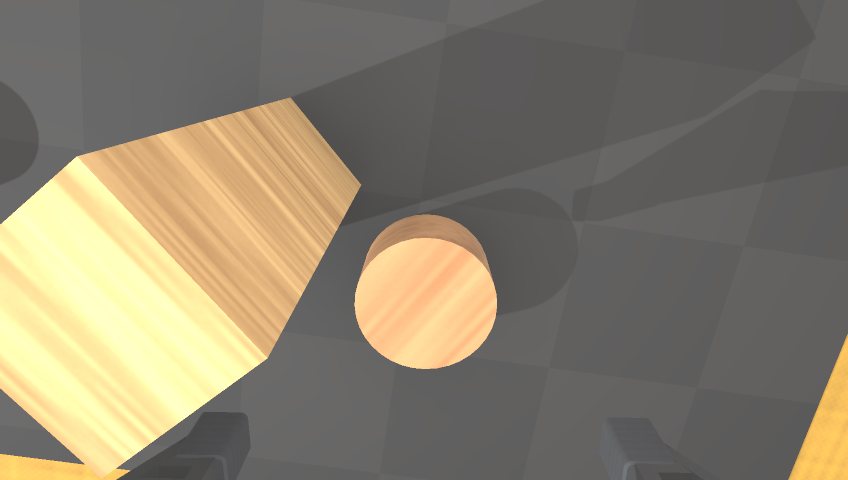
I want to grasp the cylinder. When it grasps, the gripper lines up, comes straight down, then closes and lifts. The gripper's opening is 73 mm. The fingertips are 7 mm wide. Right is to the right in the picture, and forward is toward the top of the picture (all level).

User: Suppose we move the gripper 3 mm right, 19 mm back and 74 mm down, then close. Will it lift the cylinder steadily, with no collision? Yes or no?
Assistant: No

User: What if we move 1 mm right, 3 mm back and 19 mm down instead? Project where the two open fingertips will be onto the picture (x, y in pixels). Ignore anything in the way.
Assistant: (278, 393) and (580, 397)

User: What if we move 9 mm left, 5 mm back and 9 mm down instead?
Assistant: (223, 427) and (546, 432)
